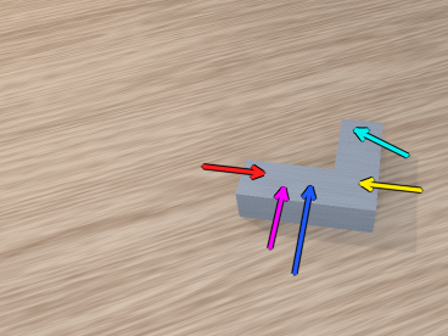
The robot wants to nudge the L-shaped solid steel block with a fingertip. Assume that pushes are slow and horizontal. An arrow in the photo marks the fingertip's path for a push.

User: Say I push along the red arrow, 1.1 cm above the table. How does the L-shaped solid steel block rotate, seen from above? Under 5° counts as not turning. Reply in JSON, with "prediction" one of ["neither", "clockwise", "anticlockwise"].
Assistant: {"prediction": "neither"}
